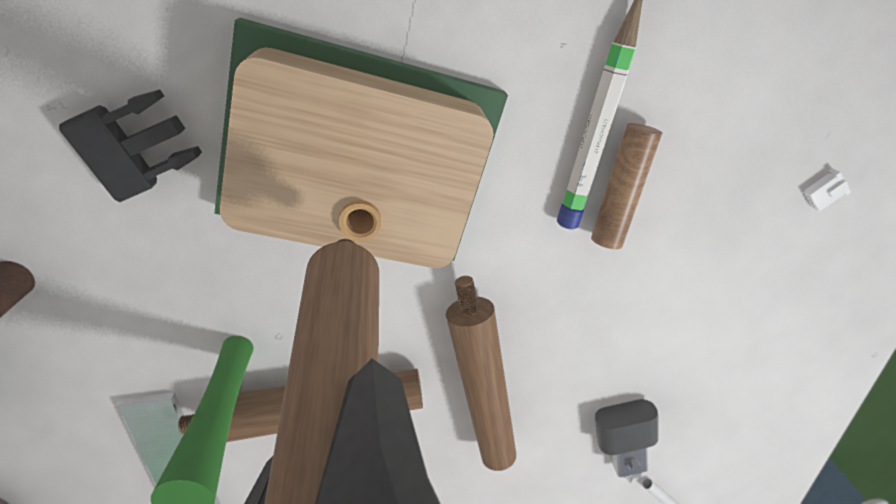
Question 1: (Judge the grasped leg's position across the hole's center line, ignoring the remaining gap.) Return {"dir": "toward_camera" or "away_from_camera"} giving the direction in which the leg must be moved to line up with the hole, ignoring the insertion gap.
{"dir": "toward_camera"}

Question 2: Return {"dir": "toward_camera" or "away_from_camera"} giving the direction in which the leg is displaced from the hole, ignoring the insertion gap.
{"dir": "away_from_camera"}

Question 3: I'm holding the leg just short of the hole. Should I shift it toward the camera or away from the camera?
I should shift it toward the camera.

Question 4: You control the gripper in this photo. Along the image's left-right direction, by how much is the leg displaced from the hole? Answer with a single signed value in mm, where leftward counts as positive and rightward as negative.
+3.8 mm
